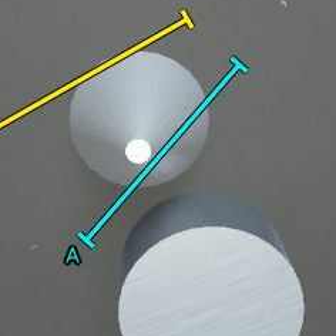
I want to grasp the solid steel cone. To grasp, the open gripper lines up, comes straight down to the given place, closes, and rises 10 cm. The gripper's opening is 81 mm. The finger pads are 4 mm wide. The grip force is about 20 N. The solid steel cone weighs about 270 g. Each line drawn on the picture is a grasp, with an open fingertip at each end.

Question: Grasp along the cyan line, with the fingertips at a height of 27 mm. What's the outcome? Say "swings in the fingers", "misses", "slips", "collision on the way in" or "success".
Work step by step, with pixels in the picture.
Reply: Open fingertips: (86, 240) and (239, 64)
Way in: clear.
The fingers overlap it by 9 mm from their tips.
They meet a corner or a slope.
That's too steep for friction to hold.
Answer: slips
